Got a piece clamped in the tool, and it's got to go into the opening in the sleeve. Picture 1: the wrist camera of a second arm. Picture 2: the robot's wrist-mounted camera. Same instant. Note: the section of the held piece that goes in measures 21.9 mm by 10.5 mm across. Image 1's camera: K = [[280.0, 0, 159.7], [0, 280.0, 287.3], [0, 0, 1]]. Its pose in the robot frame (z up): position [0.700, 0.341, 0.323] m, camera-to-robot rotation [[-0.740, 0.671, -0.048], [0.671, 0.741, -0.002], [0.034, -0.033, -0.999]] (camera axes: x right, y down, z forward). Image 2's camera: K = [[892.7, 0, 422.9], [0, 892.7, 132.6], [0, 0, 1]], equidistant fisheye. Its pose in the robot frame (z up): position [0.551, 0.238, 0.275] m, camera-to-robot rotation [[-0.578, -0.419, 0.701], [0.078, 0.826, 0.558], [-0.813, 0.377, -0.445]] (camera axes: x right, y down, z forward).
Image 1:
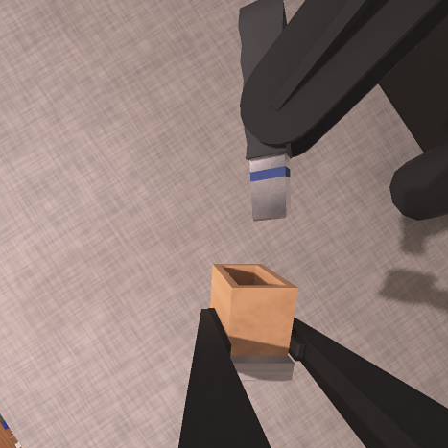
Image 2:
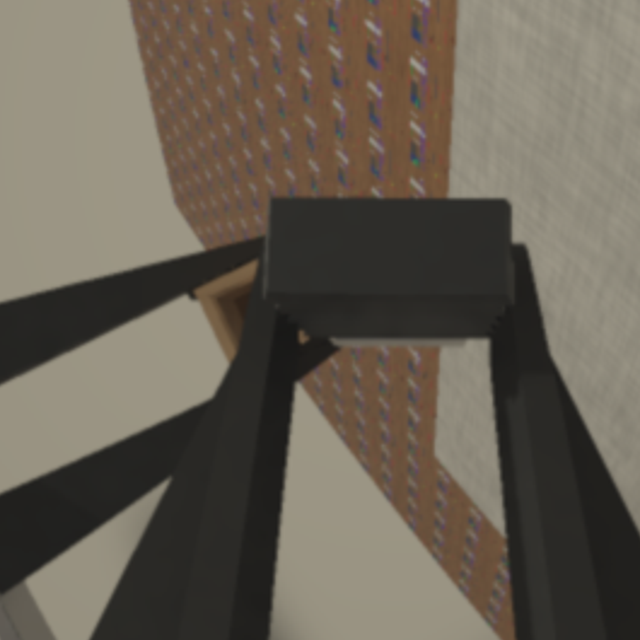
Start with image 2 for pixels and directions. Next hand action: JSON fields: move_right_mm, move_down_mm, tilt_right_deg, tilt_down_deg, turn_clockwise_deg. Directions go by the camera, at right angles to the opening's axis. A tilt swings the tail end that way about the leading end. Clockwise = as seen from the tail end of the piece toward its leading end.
{"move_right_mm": -23.1, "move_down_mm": -2.9, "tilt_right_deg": 2, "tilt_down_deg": 8, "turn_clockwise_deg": -27}

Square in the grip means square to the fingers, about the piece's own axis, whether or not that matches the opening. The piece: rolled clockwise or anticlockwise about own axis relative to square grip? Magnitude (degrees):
0 degrees

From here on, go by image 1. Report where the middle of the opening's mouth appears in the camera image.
[248, 273]

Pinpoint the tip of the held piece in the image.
[273, 216]

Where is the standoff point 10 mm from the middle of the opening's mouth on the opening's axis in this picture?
[252, 242]

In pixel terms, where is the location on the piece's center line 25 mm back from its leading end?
[270, 142]

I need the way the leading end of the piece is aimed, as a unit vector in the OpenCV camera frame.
[0.14, 0.95, 0.27]

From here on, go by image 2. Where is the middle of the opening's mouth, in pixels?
[280, 299]

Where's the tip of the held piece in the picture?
[400, 317]

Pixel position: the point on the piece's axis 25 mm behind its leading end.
[396, 294]

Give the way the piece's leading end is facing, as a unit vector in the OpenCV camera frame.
[0.00, 0.33, 0.94]

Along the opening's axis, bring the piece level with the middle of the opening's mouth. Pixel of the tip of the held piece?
[399, 316]

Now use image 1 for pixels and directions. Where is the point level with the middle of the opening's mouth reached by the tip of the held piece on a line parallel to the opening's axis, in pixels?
[267, 260]
